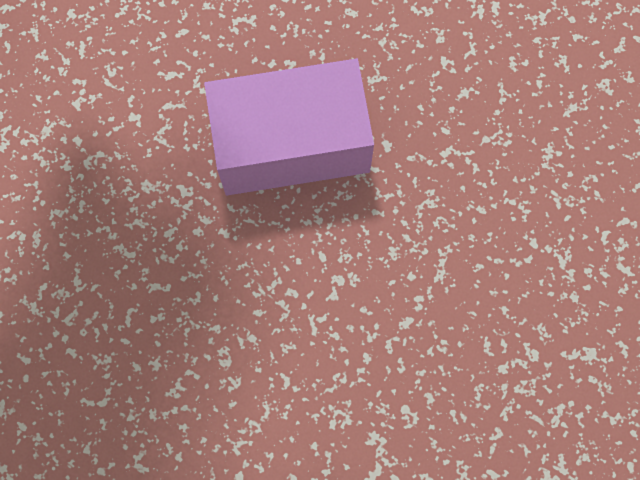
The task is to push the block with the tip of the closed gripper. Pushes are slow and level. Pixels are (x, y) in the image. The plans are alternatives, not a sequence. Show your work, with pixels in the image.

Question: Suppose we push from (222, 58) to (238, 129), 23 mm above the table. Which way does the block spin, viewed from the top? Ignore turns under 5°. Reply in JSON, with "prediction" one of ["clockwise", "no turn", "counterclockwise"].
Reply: Center of mass: (289, 128)
Looking along the push, its line passes 22 mm right of the center of mass.
Pushing on the right turns it counterclockwise.
Answer: {"prediction": "counterclockwise"}

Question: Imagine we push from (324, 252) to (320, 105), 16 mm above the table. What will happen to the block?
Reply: Center of mass: (289, 128)
Looking along the push, its line passes 14 mm right of the center of mass.
Pushing on the right turns it counterclockwise.
Answer: It slides, and turns counterclockwise by about 50° (seen from above).

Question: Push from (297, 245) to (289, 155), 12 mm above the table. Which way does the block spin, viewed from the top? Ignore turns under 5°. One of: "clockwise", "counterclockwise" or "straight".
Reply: Center of mass: (289, 128)
Looking along the push, its line passes 1 mm left of the center of mass.
That leaves almost no lever to turn it.
Answer: straight

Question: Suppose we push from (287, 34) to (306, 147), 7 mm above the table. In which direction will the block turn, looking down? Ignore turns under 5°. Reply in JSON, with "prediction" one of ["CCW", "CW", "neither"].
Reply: Center of mass: (289, 128)
Looking along the push, its line passes 6 mm left of the center of mass.
Pushing on the left turns it clockwise.
Answer: {"prediction": "CW"}

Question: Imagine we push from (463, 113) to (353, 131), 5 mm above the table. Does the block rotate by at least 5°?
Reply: Center of mass: (289, 128)
Looking along the push, its line passes 1 mm left of the center of mass.
That leaves almost no lever to turn it.
Answer: No.

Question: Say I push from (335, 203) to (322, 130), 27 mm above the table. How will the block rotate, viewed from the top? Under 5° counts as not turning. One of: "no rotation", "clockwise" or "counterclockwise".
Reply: Center of mass: (289, 128)
Looking along the push, its line passes 13 mm right of the center of mass.
Pushing on the right turns it counterclockwise.
Answer: counterclockwise

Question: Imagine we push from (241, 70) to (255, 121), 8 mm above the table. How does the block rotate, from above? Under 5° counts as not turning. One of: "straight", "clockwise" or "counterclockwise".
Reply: Center of mass: (289, 128)
Looking along the push, its line passes 14 mm right of the center of mass.
Pushing on the right turns it counterclockwise.
Answer: counterclockwise

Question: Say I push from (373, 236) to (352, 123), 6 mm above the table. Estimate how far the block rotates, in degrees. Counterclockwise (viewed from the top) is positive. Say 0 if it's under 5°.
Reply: Center of mass: (289, 128)
Looking along the push, its line passes 29 mm right of the center of mass.
Pushing on the right turns it counterclockwise.
Answer: 39
